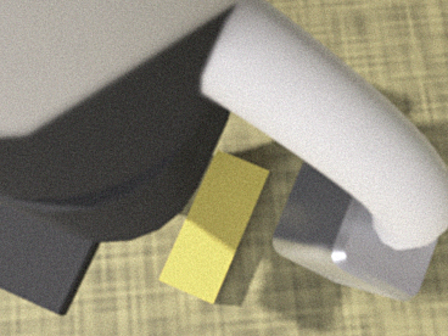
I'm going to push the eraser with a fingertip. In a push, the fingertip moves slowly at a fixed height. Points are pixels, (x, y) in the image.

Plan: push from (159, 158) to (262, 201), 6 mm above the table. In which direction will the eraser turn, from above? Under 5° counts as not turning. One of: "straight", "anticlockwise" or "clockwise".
clockwise

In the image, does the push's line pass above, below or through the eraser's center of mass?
Above it

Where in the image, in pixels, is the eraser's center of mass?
(215, 226)

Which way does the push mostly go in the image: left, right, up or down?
right
